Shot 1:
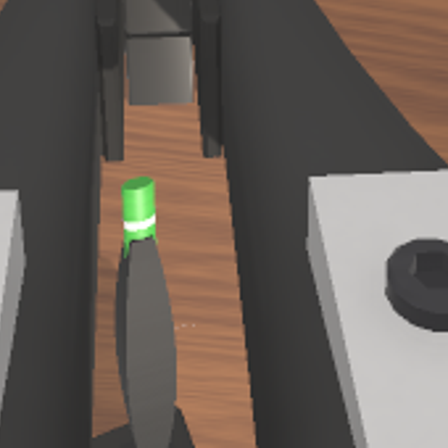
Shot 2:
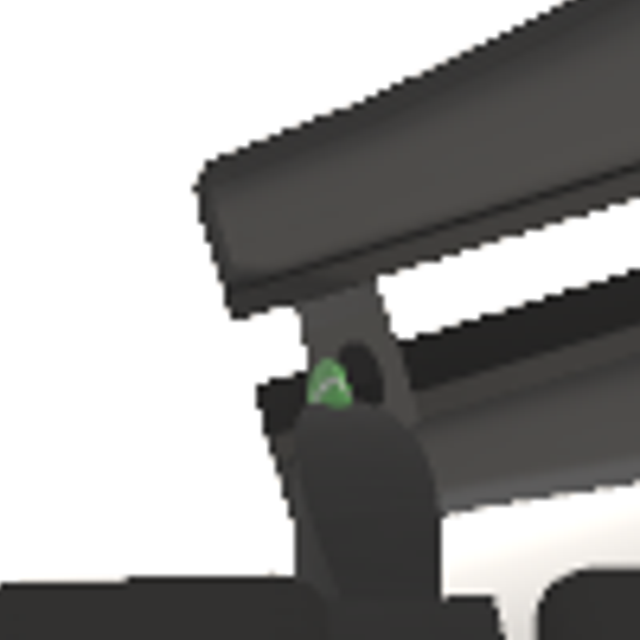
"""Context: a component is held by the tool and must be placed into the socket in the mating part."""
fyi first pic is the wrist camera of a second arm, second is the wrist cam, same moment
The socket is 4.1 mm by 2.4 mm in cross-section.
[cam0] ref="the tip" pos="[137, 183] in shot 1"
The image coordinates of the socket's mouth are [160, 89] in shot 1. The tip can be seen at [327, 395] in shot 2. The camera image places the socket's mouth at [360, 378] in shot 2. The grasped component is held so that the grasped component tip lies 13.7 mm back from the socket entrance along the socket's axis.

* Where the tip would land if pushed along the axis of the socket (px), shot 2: [313, 336]
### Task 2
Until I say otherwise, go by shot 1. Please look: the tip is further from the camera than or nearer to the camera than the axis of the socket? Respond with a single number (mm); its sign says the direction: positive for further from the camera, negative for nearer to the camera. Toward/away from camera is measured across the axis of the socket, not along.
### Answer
2
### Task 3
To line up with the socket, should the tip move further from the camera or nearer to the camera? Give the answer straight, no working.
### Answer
Nearer
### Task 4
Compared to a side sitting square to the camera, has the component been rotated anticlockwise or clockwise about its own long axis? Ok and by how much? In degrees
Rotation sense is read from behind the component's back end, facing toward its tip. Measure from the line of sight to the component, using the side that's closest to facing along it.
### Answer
Can't tell exactly from this view: somewhere between 24 degrees clockwise and 4 degrees anticlockwise. A closer look or another angle would help.
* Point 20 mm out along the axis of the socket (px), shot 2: [389, 473]
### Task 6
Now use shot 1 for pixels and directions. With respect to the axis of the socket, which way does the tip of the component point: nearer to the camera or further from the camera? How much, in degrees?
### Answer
0 degrees
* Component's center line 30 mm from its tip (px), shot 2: [371, 573]
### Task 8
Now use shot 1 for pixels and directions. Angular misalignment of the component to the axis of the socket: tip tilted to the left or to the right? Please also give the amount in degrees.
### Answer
0 degrees
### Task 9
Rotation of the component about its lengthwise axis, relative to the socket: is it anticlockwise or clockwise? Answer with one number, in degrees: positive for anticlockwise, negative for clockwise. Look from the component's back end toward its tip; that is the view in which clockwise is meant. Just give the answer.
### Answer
-16
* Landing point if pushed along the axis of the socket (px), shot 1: [132, 80]
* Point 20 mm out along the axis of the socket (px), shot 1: [166, 238]
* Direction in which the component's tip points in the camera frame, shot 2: [-0.01, -0.32, 0.95]
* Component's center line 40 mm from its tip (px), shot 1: [150, 437]
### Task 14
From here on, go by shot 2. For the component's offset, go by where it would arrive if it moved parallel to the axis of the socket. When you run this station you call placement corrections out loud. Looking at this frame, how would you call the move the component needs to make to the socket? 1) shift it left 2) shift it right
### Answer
2
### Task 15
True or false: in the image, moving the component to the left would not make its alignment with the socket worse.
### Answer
False
